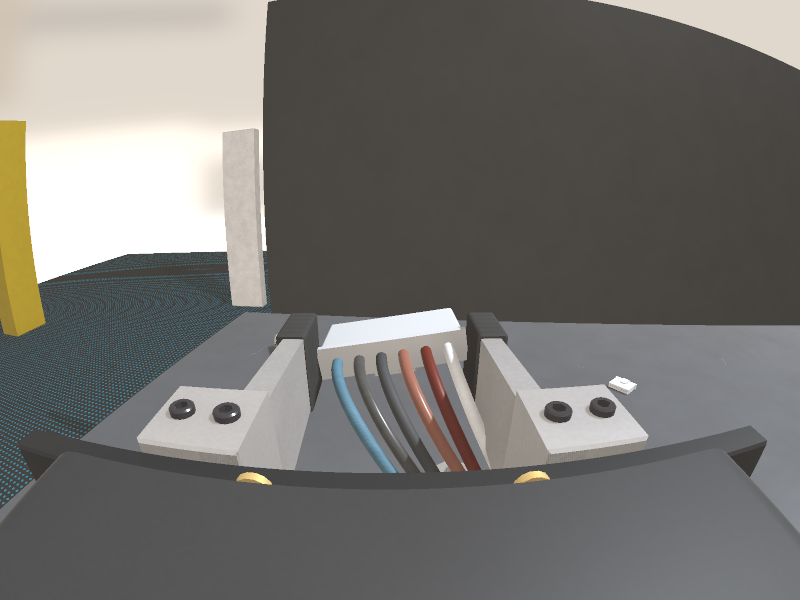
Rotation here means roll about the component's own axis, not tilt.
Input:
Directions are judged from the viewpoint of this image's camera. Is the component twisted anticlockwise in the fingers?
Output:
yes

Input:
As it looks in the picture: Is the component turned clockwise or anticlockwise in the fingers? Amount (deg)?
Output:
anticlockwise, 8°
